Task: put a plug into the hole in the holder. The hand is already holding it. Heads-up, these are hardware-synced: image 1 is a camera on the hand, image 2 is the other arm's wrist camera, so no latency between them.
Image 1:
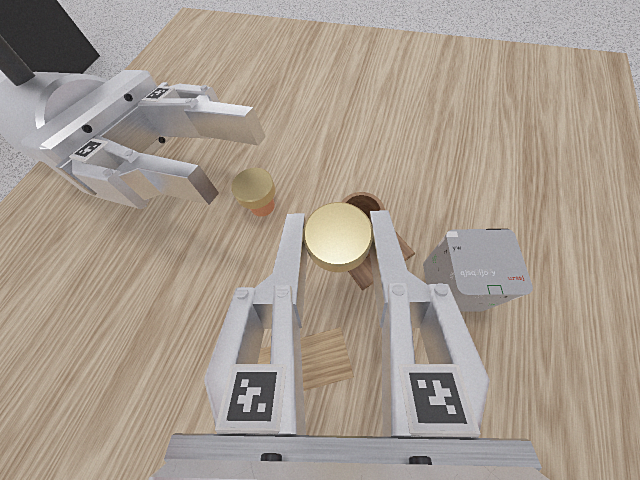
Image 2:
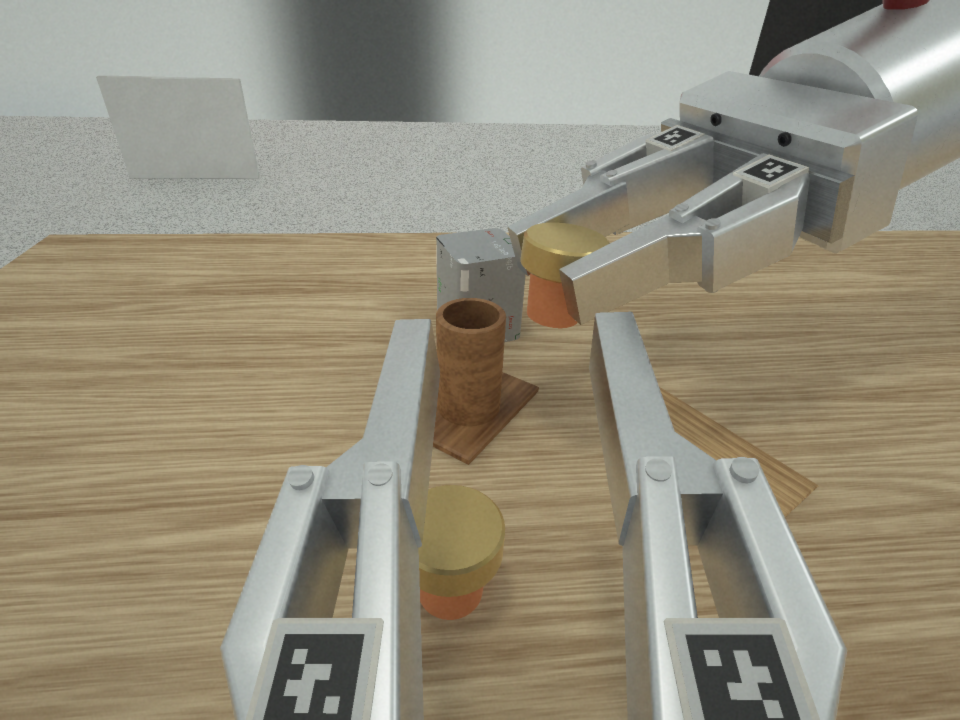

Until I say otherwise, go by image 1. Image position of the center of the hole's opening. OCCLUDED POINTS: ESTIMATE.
[361, 210]
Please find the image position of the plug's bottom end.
[338, 253]
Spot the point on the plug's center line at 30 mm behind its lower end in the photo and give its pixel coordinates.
[337, 234]
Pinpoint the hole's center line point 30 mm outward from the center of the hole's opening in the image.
[365, 181]
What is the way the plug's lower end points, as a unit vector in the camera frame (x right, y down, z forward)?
[0.07, 0.37, 0.93]
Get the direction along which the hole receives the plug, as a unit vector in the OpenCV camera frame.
[0.07, 0.43, 0.90]
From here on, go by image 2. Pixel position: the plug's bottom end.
[552, 315]
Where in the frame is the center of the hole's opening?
[471, 314]
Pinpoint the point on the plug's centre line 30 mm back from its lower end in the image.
[566, 244]
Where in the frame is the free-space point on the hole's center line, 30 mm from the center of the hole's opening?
[473, 244]
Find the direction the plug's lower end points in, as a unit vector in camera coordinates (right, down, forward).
[-0.09, 0.83, 0.55]
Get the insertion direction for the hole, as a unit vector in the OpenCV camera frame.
[-0.03, 0.82, 0.57]
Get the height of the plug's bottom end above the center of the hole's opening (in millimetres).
2.2 mm
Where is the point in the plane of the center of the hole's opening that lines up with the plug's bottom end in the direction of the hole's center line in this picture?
[552, 319]
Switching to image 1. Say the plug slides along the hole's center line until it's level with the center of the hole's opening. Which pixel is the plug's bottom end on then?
[338, 255]
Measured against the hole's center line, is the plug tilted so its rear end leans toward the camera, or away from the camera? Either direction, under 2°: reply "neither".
toward
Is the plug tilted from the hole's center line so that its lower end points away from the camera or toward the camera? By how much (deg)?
away, 3.8°
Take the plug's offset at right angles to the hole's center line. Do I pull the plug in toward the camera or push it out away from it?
Push it out away from the camera, 30.5 mm.
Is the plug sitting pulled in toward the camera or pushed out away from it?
Pulled in toward the camera, 30.5 mm.
